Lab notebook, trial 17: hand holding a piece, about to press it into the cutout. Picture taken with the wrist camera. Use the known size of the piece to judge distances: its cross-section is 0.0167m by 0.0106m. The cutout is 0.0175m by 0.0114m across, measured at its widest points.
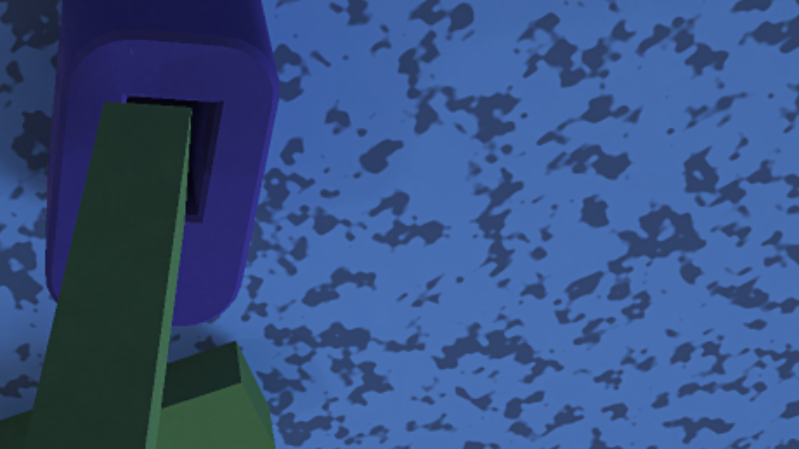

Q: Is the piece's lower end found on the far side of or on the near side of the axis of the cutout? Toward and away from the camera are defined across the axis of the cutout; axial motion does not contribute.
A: Near side
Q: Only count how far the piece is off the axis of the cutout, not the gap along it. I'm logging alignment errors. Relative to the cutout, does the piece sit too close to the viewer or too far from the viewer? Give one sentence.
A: It sits too close to the viewer.
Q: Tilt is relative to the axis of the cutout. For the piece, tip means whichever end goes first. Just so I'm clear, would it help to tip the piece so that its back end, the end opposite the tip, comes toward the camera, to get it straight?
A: No
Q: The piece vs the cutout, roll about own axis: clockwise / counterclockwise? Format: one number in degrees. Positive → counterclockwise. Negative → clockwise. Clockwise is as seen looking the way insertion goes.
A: +5
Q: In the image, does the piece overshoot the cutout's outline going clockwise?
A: No.
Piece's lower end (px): (145, 163)
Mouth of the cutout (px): (163, 160)
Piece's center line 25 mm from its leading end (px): (124, 283)
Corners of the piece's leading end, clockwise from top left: (103, 101), (191, 107), (184, 222), (102, 215)
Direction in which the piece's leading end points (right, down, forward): [0.13, -0.62, 0.77]
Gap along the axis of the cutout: 8 mm
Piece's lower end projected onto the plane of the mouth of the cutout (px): (143, 131)
